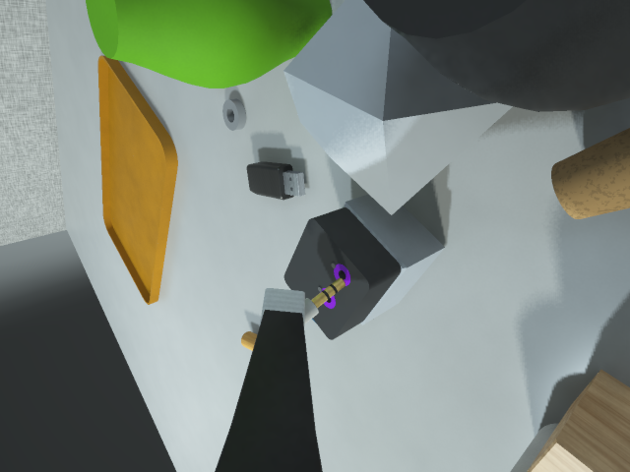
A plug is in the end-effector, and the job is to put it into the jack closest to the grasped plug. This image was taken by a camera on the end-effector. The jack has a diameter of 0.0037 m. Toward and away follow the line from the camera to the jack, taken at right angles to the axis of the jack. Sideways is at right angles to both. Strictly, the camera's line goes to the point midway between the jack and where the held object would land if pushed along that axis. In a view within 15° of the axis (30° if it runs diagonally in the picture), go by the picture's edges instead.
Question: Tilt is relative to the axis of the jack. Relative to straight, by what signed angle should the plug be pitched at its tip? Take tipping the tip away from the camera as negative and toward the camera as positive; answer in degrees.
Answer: -19°

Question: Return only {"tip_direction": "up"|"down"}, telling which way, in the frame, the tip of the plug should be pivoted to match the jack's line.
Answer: {"tip_direction": "down"}

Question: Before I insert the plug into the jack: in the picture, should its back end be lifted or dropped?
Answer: Lifted

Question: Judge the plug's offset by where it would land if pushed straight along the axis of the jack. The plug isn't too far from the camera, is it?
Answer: No, it isn't.

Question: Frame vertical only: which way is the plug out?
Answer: Toward the bottom

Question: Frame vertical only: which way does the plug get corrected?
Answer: Toward the top

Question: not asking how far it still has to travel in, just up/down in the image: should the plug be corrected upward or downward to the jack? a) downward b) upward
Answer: b
